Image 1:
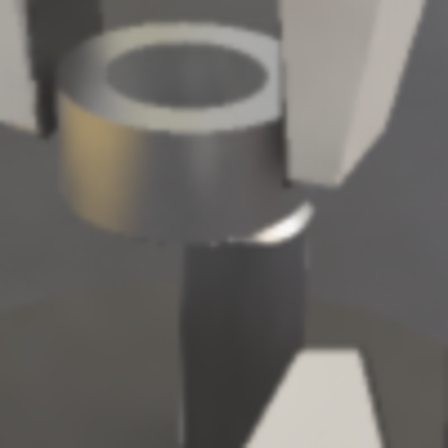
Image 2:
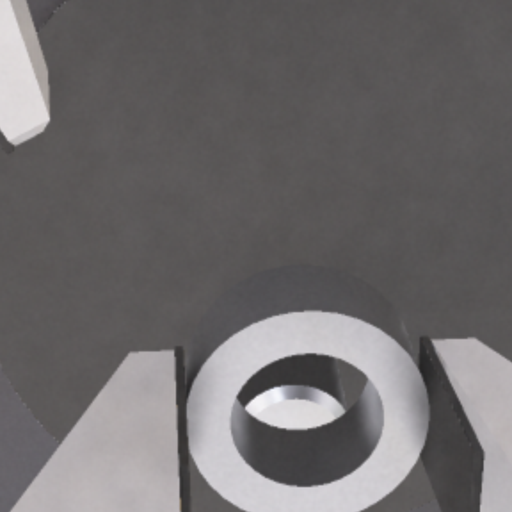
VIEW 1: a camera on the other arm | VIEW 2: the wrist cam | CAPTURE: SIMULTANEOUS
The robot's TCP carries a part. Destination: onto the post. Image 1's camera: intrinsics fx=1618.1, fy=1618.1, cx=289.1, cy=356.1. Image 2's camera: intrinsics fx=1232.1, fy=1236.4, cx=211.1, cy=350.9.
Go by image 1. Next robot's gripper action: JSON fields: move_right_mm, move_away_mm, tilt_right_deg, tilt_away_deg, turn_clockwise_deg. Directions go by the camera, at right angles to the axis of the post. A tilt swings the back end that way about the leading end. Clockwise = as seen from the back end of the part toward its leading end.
{"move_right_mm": 7.6, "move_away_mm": 16.7, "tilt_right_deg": 0, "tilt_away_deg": -2, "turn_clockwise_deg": 0}
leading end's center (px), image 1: [186, 183]
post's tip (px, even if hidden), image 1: [244, 198]
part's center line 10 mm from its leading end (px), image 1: [186, 109]
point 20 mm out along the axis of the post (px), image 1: [247, 63]
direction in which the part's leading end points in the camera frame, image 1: [-0.04, 0.83, 0.56]
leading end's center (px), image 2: [298, 367]
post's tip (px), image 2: [293, 443]
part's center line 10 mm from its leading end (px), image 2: [304, 404]
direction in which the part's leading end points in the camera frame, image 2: [-0.01, -0.45, 0.89]
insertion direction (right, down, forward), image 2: [0.00, -0.43, 0.90]
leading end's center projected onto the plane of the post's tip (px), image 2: [293, 332]
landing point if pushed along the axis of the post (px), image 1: [186, 263]
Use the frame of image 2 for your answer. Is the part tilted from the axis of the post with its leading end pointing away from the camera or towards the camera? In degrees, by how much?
towards, 1.8°
